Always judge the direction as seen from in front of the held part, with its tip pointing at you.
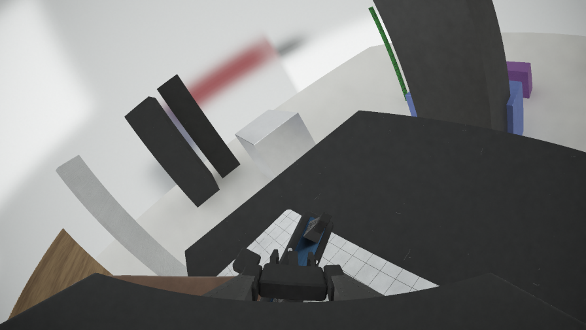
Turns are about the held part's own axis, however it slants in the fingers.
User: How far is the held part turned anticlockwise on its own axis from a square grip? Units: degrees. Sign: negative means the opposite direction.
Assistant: 5
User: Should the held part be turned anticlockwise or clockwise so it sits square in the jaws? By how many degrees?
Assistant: clockwise, 5°
